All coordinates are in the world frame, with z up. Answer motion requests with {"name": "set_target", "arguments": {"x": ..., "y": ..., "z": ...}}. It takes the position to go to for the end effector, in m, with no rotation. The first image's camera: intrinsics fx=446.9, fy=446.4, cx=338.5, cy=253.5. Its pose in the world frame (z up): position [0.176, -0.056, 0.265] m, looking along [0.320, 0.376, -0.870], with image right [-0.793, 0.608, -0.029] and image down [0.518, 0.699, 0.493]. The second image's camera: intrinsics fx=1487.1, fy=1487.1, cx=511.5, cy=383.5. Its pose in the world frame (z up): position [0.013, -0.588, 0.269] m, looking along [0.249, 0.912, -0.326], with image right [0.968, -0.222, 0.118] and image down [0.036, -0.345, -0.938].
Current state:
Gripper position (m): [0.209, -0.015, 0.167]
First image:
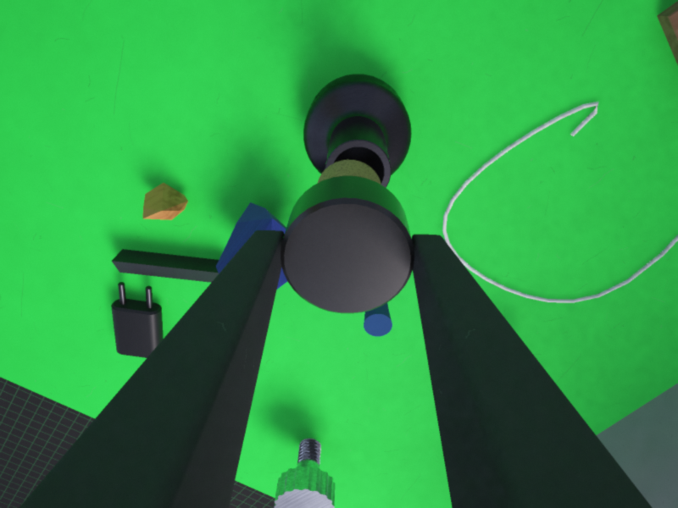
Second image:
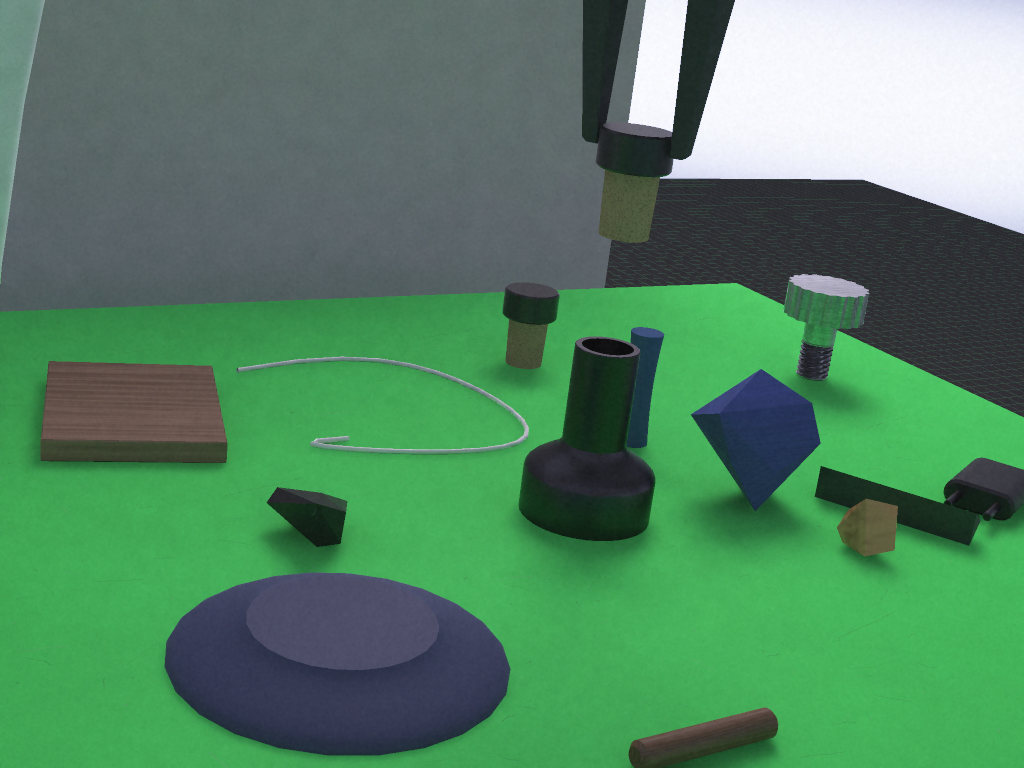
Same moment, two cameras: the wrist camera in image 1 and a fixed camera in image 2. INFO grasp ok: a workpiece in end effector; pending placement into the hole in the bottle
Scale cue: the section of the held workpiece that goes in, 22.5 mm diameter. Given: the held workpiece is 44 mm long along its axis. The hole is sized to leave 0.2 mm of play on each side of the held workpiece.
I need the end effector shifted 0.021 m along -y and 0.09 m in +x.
{"name": "set_target", "arguments": {"x": 0.299, "y": -0.036, "z": 0.167}}
